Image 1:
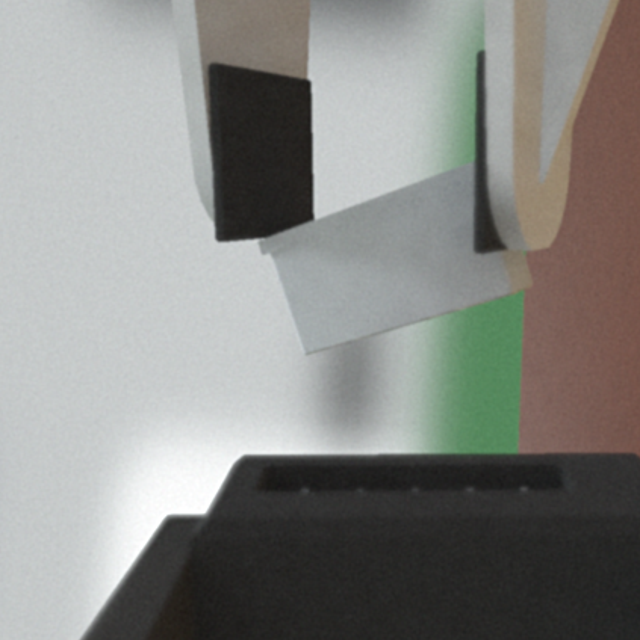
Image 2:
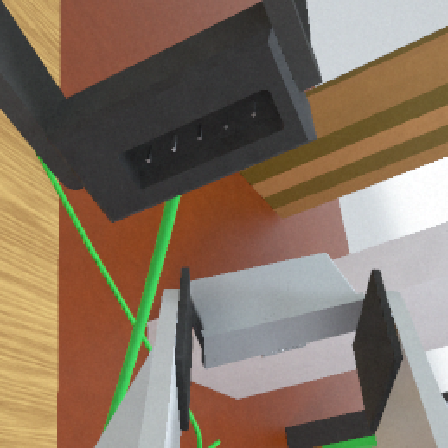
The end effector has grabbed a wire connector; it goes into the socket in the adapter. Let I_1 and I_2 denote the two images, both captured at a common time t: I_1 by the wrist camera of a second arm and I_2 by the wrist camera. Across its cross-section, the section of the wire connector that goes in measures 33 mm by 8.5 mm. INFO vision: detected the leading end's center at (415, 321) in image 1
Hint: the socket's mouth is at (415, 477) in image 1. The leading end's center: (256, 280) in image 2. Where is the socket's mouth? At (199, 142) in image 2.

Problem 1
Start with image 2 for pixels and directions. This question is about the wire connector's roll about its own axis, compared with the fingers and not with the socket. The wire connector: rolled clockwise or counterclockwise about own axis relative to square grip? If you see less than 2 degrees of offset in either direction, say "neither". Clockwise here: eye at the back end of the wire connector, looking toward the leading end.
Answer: neither

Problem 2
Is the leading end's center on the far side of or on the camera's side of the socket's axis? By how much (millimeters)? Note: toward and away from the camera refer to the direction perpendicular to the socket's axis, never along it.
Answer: 26 mm to the far side

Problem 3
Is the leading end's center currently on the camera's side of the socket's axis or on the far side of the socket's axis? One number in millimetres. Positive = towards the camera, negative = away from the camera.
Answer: -26

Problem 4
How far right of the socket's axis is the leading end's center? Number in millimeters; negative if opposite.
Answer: 12

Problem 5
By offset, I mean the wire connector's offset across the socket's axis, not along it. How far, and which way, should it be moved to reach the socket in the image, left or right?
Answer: 12 mm left

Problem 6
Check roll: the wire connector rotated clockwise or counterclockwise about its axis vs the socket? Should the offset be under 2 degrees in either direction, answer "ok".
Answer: Clockwise

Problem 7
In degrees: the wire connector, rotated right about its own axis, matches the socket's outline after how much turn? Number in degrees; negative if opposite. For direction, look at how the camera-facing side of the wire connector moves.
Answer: -26.5

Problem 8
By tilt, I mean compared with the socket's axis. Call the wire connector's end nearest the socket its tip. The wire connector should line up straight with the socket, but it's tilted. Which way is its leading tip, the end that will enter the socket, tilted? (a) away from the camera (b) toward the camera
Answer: a

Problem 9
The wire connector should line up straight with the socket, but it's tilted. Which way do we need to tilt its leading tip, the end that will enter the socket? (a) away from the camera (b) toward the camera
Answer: b

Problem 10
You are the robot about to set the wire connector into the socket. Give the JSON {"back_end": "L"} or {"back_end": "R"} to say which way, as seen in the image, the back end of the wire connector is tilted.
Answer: {"back_end": "R"}
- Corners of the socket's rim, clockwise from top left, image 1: (265, 465), (561, 463), (576, 490), (253, 492)
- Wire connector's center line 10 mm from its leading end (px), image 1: (392, 251)
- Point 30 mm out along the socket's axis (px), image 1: (416, 198)
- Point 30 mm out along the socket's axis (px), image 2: (194, 236)
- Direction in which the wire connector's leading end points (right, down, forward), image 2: [-0.34, -0.66, 0.67]
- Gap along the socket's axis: 13 mm
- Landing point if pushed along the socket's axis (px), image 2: (254, 243)
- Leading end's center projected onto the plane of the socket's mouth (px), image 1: (415, 412)
